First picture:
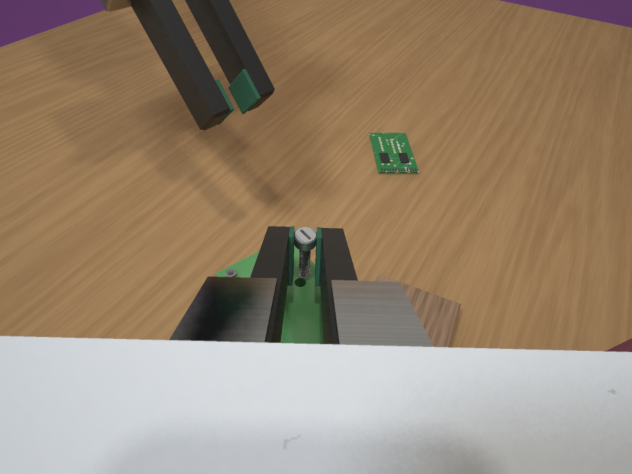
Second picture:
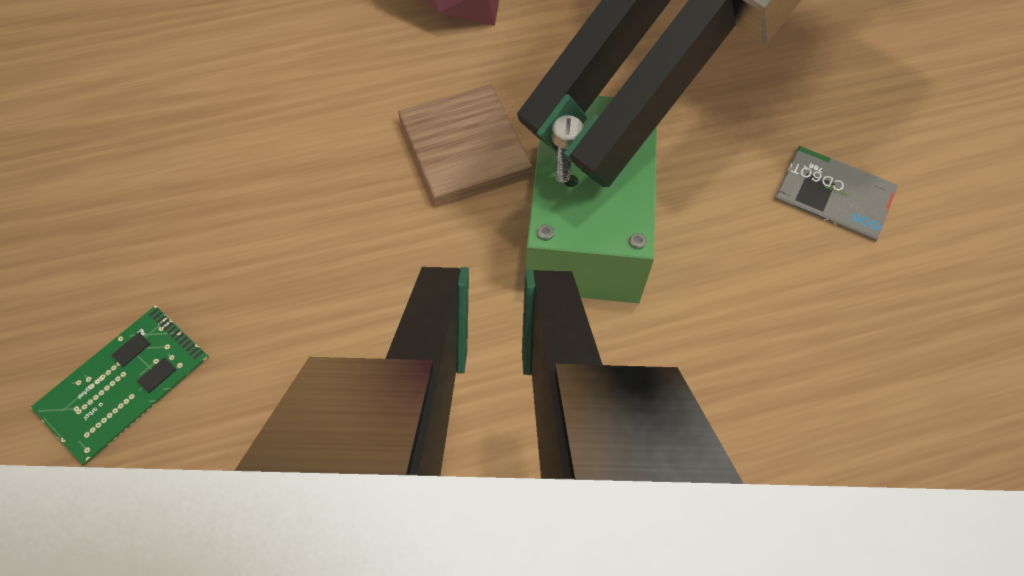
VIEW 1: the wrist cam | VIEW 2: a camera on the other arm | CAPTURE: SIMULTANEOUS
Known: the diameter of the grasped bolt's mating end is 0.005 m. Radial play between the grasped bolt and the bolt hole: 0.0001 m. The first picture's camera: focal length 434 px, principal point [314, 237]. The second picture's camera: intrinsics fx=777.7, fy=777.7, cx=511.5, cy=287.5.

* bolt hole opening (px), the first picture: [300, 282]
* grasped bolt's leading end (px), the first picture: [304, 273]
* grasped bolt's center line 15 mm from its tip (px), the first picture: [304, 251]
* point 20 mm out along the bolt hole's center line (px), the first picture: [300, 252]
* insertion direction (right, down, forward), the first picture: [-0.04, 0.69, 0.72]
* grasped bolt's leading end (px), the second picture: [562, 176]
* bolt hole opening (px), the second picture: [570, 180]
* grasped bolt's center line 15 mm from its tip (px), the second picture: [565, 147]
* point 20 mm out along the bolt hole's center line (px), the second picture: [575, 142]
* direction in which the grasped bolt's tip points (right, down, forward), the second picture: [-0.01, 0.48, 0.88]
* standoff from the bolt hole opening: 3.2 mm
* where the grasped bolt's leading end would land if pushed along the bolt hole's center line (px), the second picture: [561, 182]
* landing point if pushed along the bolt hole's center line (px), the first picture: [304, 277]

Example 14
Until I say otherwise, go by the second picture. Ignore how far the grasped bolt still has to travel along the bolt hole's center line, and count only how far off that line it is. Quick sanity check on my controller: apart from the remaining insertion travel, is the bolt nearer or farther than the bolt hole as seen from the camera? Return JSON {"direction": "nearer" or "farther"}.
{"direction": "nearer"}

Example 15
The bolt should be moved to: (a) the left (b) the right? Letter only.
b

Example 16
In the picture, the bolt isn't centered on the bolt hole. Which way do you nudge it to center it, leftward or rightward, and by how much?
Rightward, 2.9 mm

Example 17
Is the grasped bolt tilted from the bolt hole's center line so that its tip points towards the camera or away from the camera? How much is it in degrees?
0 deg

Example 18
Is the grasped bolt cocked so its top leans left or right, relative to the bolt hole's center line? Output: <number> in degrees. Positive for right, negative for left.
0

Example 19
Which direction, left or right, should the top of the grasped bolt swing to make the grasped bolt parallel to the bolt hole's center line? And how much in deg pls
0 deg
